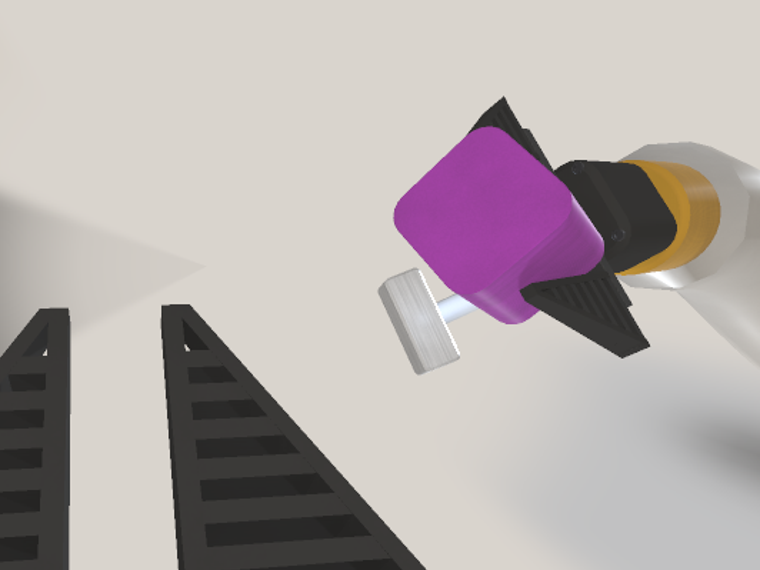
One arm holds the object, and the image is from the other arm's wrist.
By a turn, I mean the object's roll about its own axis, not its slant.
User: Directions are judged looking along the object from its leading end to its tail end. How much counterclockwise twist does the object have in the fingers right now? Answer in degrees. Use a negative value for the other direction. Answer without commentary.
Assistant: +15
